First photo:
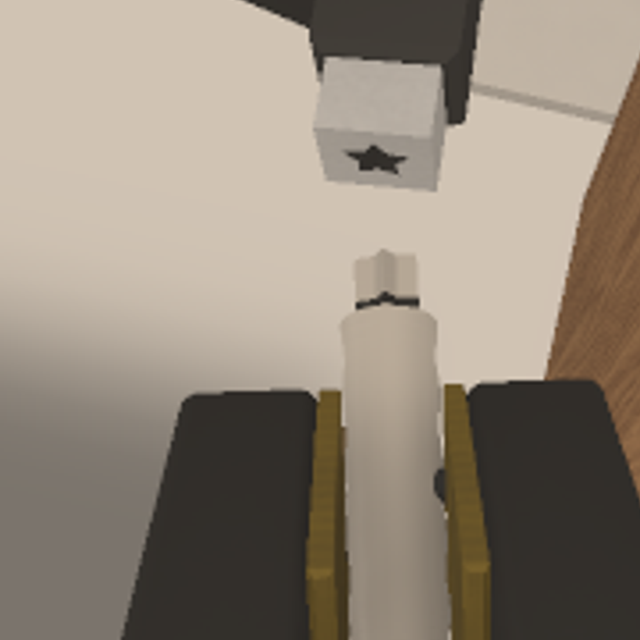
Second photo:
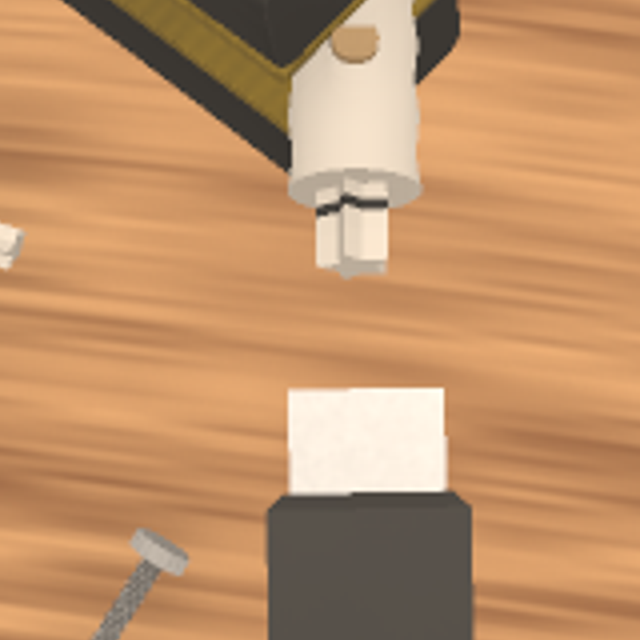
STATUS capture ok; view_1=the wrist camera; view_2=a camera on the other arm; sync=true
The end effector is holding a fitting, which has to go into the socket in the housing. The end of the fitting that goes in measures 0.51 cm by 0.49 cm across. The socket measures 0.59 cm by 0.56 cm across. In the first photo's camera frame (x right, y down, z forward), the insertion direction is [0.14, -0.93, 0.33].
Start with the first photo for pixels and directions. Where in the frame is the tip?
(386, 260)

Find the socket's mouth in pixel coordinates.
(376, 160)

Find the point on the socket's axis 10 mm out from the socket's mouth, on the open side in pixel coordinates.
(359, 267)

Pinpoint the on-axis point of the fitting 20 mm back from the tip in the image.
(395, 496)

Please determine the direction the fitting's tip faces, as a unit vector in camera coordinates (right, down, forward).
[-0.04, -0.94, 0.34]

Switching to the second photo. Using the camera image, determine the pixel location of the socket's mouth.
(365, 396)

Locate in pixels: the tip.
(355, 267)

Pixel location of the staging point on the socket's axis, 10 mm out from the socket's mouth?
(362, 252)

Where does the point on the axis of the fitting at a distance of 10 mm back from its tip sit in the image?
(354, 137)

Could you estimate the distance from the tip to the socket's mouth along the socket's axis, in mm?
9.4

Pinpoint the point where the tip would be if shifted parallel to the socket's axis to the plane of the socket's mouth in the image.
(358, 400)

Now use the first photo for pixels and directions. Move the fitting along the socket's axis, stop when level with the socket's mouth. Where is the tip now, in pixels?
(402, 159)

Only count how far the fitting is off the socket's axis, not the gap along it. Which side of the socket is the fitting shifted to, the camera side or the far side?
The camera side, 0.8 mm.

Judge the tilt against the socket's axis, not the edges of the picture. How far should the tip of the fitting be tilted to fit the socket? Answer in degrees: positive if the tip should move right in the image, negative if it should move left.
+10.1°

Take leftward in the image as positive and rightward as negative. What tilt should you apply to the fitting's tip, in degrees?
-10.1°

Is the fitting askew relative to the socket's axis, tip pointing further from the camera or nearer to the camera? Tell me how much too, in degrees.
1.1° further

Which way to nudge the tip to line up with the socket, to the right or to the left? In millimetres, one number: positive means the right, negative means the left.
-2.1

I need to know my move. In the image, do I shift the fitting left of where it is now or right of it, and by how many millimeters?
Left of it, 2.1 mm

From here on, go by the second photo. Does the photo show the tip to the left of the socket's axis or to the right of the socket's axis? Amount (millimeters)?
0.5 mm left
